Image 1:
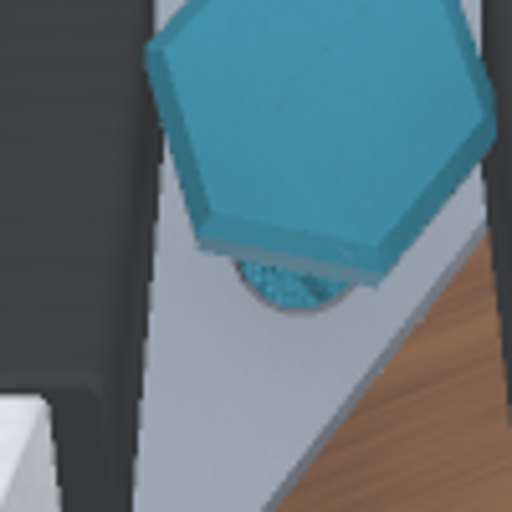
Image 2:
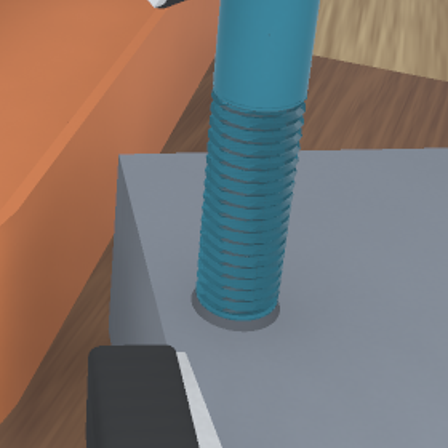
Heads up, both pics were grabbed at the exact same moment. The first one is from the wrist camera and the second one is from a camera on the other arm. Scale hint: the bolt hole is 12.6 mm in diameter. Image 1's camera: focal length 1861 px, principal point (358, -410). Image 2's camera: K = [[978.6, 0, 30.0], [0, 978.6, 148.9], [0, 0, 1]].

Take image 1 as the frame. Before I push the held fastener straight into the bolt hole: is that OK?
Yes. It's lined up and straight, so slide it straight in.
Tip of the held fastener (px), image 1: (300, 238)
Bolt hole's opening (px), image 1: (301, 240)
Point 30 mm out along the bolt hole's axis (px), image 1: (300, 180)
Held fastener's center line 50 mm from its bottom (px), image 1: (316, 131)
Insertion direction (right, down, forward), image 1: [-0.03, 0.46, 0.89]
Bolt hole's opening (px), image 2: (235, 302)
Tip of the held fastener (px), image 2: (236, 296)
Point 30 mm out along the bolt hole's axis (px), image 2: (261, 118)
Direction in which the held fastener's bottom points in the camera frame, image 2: [0.02, 0.86, 0.50]
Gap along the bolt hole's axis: 1 mm
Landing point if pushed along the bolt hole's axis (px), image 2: (235, 302)
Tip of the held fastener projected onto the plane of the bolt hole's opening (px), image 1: (300, 240)
